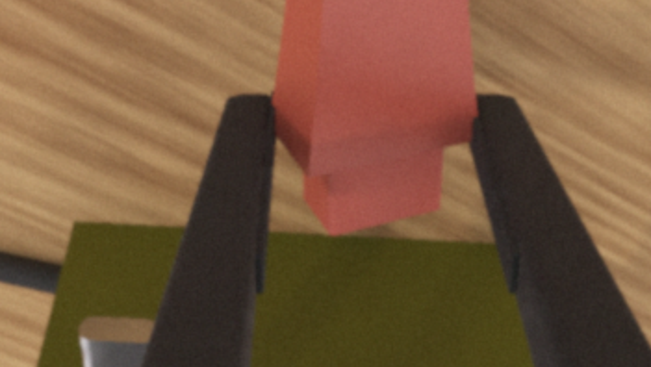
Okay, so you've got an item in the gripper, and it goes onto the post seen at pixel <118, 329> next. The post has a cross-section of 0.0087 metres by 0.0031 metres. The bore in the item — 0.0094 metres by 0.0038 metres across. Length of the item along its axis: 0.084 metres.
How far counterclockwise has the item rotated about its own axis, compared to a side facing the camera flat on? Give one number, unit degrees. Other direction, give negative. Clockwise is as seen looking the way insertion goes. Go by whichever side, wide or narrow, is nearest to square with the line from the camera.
26
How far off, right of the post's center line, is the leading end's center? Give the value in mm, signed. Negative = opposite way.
29.3
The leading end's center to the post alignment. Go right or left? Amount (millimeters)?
29.3 mm left
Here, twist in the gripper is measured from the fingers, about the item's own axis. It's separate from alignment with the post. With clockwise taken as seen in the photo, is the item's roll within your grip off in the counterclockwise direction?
Yes
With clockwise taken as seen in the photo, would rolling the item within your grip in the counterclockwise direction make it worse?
Yes
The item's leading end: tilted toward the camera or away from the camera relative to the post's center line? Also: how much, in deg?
16 deg toward
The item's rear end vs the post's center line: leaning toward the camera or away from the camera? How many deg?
16 deg away
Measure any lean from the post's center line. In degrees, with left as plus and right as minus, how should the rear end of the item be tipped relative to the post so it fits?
-4°
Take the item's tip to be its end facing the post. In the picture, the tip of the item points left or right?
right
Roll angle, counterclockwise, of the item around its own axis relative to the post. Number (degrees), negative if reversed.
23
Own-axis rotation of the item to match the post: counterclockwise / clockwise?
clockwise
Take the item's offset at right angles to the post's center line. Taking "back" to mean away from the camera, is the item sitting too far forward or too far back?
too far back
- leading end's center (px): (371, 204)
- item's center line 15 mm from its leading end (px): (373, 98)
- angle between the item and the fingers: 90 deg
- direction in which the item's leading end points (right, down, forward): [0.00, 0.91, 0.42]
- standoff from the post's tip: 2.0 mm
